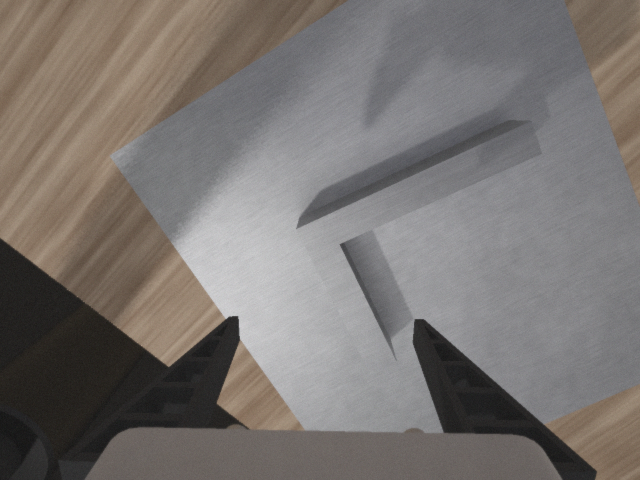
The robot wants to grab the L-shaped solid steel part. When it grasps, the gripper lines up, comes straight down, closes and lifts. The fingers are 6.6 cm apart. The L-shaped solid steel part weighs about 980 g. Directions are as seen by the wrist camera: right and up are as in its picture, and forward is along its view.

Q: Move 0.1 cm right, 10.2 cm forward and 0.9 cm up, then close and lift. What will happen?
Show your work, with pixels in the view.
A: Open fingertips: (273, 279) and (378, 281)
Their height above the table: 1.8 cm
Way in: clear.
The fingers overlap it by 1.1 cm from their tips.
Width at the pads: 2.4 cm
Once gripped, the pads press on it about 20° from head-on.
Weight: about 980 g
Center of mass: (387, 234), 4.0 cm horizontally from the middle of where it's gripped
That's more twist than the pads can resist.
Answer: It swings in the fingers, since they grip too far from its center of mass.

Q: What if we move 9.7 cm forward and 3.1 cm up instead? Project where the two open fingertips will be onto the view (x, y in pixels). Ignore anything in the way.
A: (270, 243) and (377, 245)

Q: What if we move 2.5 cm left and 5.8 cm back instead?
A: (86, 380) and (363, 385)

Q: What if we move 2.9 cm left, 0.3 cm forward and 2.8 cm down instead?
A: (166, 399) and (337, 402)

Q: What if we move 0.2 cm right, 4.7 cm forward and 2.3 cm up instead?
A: (262, 261) and (396, 262)

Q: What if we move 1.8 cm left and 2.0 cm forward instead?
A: (206, 317) and (360, 320)

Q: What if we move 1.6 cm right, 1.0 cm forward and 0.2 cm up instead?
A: (284, 318) and (448, 320)

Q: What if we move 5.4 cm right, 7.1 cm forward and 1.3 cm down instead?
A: (361, 323) and (481, 325)

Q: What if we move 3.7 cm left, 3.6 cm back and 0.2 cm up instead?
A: (87, 348) and (312, 351)
